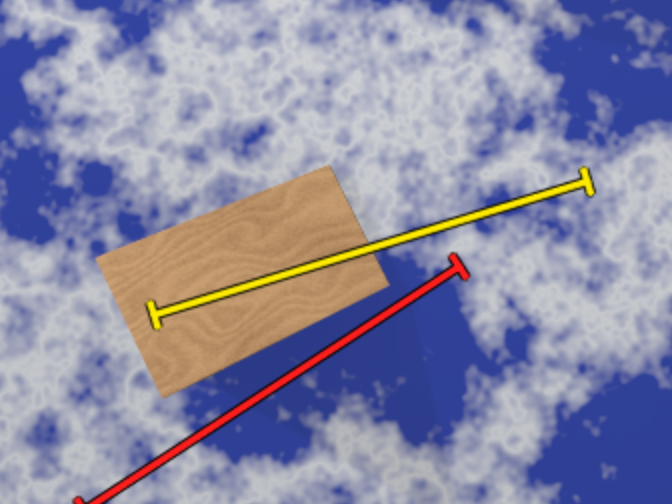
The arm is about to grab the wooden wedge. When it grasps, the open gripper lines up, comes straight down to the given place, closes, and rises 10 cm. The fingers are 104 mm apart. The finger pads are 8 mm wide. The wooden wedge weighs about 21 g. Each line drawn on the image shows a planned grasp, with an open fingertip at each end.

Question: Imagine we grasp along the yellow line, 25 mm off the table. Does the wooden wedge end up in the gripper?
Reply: No
